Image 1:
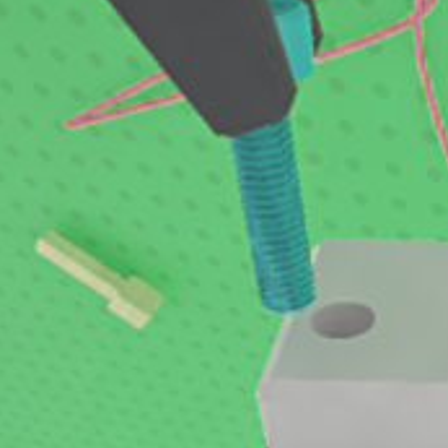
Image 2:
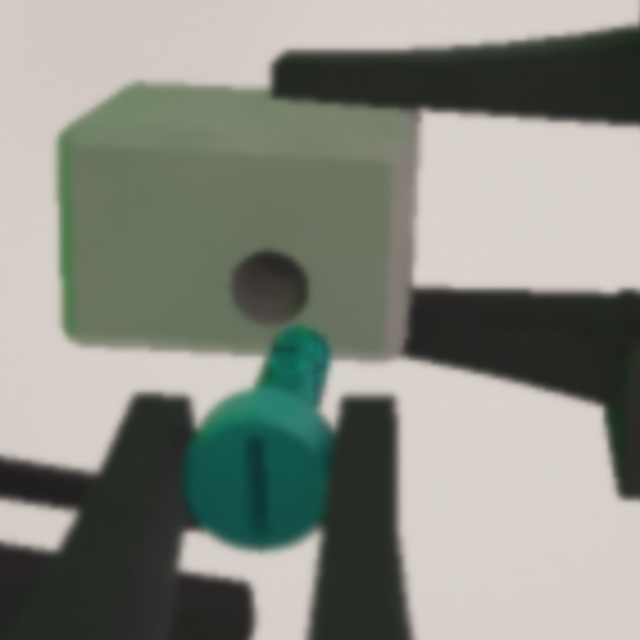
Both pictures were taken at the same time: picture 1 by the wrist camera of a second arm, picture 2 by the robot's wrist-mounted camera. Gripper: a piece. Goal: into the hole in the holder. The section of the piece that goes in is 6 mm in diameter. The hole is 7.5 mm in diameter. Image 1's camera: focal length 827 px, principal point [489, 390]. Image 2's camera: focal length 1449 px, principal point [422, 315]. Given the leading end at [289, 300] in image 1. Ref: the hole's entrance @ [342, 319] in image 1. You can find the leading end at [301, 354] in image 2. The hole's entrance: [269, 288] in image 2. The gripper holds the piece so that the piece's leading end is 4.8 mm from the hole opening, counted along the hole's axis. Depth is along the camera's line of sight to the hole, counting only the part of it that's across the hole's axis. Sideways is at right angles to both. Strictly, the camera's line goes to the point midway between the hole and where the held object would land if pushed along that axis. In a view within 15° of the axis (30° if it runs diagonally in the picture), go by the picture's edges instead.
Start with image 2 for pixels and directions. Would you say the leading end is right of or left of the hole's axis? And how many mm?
right, 5 mm
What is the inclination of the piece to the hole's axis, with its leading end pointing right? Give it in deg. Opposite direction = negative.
0
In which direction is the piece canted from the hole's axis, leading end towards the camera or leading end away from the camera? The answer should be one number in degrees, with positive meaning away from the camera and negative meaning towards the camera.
0
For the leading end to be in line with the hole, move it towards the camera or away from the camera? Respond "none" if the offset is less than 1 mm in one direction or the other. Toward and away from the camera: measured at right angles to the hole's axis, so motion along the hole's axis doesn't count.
towards
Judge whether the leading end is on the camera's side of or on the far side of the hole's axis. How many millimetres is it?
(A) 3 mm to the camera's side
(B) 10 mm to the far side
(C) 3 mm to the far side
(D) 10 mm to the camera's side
C
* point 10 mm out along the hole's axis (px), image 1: [333, 240]
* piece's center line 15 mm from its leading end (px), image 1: [266, 166]
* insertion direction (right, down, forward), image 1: [-0.01, 0.78, 0.63]
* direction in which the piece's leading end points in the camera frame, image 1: [-0.01, 0.78, 0.63]
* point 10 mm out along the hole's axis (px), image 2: [254, 321]
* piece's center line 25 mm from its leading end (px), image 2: [264, 462]
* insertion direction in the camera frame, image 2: [0.03, -0.30, 0.95]
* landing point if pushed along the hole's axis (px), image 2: [306, 337]
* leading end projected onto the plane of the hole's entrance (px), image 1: [295, 337]
